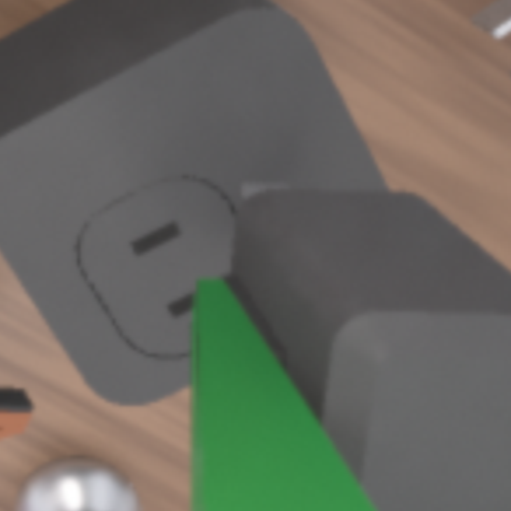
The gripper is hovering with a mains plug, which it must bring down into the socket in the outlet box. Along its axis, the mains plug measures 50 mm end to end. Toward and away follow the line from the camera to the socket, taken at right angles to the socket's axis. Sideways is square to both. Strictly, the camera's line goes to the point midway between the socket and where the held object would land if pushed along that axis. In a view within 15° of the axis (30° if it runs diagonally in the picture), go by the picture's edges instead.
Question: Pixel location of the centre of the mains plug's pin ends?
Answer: [258, 228]
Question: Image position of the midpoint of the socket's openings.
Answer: [174, 270]
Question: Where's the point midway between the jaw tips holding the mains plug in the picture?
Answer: [331, 300]
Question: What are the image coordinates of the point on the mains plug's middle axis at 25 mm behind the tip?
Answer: [336, 328]
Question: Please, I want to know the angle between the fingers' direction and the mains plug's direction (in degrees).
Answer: 3.6 degrees
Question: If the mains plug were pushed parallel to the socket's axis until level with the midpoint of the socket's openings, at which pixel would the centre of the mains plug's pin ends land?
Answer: [244, 209]
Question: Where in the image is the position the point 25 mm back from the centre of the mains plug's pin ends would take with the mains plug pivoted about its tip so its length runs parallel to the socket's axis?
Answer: [340, 339]
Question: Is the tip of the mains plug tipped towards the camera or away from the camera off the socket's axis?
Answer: Away
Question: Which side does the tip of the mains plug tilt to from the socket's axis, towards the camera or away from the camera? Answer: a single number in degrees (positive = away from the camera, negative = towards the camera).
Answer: 3.6
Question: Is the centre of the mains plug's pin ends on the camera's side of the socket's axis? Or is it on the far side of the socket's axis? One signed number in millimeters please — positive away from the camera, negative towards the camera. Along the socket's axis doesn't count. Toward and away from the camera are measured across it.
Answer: -3.7
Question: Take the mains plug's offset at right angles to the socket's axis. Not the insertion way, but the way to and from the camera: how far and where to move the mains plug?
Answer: 3.7 mm farther from the camera
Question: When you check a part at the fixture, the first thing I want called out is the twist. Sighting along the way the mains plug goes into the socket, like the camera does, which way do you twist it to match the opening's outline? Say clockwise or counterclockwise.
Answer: counterclockwise
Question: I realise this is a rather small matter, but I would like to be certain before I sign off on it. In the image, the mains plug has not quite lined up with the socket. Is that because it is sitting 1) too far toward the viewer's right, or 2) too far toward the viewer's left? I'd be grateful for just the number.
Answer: 1
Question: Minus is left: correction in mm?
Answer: -13.5 mm
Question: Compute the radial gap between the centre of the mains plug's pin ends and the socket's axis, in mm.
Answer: 14.0 mm
